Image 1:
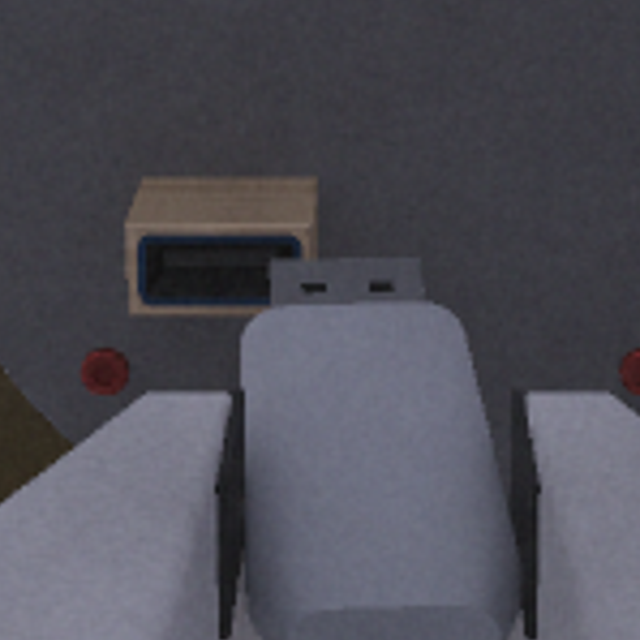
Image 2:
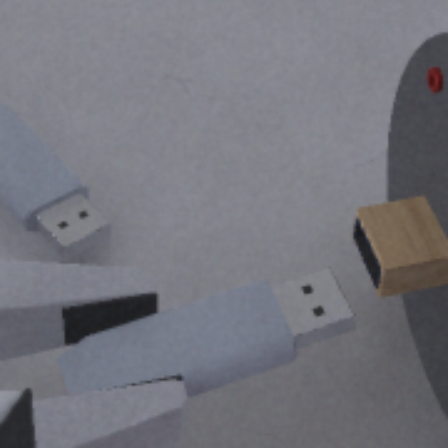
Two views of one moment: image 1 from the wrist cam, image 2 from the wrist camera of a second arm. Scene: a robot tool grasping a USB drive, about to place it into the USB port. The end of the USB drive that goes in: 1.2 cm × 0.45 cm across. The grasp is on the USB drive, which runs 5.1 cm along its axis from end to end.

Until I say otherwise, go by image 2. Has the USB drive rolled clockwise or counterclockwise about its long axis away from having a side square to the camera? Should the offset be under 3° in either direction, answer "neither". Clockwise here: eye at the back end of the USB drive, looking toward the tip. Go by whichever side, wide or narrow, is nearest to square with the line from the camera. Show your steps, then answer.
Across its tip, its midline runs from (329, 274) to (355, 322)
Square to the camera, that would run from (331, 266) to (352, 329)
So it's rolled about 34° counterclockwise
Answer: Counterclockwise
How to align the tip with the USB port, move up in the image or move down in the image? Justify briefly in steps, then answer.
Tip at (342, 298), USB port at (367, 253)
Gap along the axis ≈ 8.8 mm
Pushed straight in, it lands at (387, 288)
Its miss has a component of 39.1 px down in the image
Scale that way ≈ 5.34 px/mm
Offset = 39.1 / 5.34 = 7.3 mm
Answer: Up
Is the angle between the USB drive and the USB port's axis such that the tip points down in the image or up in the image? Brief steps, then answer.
Tip at (342, 298)
50 mm back along its center line: (76, 387)
If it were straight, that would be at (67, 354)
The difference has a component of 35.3 px down in the image
At about 5.8 px/mm, that's 35.3 / 5.8 = 6.1 mm
Its back end leans asin(6.1 / 50) = 7° that way, so its tip points up in the image
Answer: Up
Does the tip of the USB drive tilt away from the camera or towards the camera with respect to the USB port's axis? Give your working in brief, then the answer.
If it were straight, the USB drive would be seen about 74° from end-on
It's seen about 77° from end-on
Its back end leans 77 - 74 = 3° away from the camera, so its tip points towards the camera
Answer: Towards
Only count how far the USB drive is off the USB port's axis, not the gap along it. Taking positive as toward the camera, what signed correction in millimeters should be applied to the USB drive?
-8.0 mm
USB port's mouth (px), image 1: (220, 270)
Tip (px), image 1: (343, 282)
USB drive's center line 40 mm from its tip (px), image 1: (379, 546)
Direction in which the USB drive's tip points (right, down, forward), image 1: [-0.07, -0.42, 0.91]
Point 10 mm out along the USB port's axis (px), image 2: (317, 262)
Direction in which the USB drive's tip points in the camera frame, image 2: [0.93, -0.32, 0.21]
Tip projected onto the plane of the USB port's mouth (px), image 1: (345, 249)
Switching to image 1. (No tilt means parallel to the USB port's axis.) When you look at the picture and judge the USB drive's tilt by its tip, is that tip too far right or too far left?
The tip is too far left.
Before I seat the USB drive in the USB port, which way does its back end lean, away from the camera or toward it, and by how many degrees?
Away from the camera, by 6 degrees.
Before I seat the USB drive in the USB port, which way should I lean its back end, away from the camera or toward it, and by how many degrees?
Toward the camera, by 6 degrees.
